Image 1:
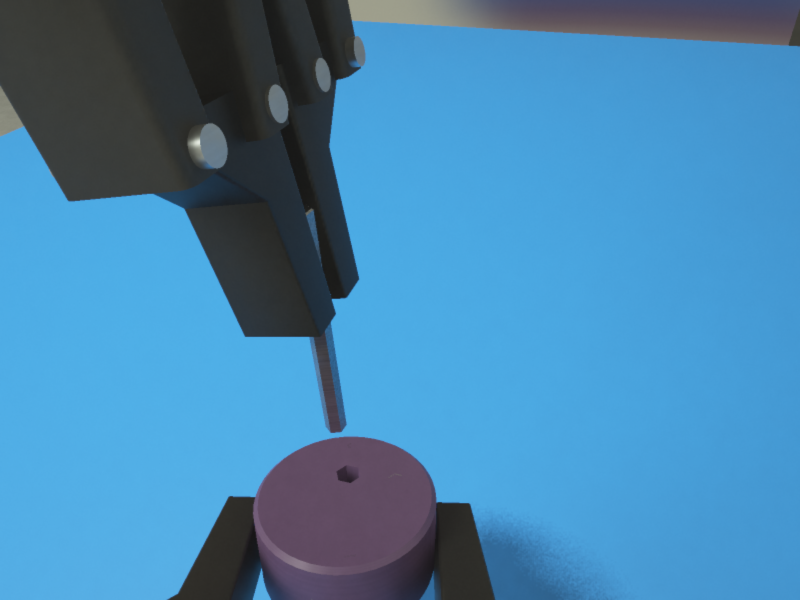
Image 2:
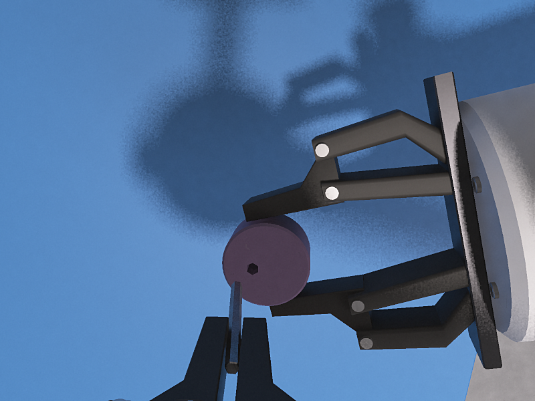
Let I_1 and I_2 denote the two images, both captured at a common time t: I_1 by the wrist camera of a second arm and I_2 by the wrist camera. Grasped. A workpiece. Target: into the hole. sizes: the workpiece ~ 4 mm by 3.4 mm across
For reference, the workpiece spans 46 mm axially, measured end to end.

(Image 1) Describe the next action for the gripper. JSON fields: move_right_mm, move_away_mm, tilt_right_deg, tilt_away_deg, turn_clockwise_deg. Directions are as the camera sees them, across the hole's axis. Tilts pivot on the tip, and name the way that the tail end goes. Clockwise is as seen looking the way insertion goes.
{"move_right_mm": 1.7, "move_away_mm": -5.8, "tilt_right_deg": 4, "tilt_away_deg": 7, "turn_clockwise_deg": 21}
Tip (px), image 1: [336, 426]
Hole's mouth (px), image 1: [348, 473]
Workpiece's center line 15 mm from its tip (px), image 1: [326, 367]
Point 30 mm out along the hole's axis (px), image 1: [340, 336]
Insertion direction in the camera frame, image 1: [0.01, 0.88, 0.48]
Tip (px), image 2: [236, 285]
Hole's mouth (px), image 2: [252, 268]
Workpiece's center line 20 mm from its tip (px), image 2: [235, 314]
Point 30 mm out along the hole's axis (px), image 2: [239, 308]
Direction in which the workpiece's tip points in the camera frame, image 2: [-0.05, -0.25, 0.97]
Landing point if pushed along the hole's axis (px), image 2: [239, 277]
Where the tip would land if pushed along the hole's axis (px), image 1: [338, 453]

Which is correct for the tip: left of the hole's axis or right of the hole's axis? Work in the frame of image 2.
Left
